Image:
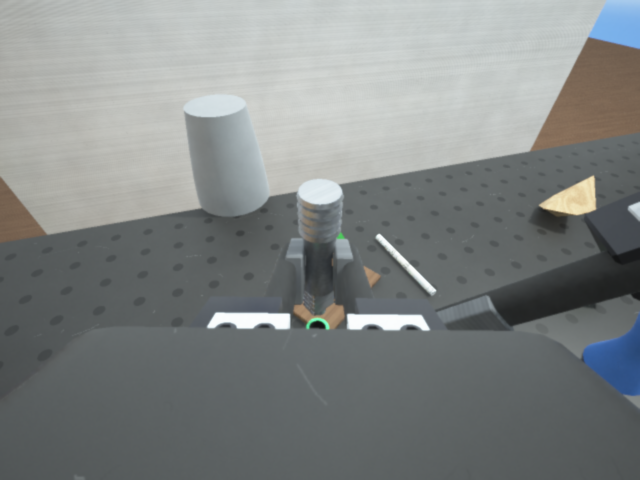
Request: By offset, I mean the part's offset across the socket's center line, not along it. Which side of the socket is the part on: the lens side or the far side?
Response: the far side
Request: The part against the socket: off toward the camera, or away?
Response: away
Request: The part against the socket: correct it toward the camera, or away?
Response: toward the camera
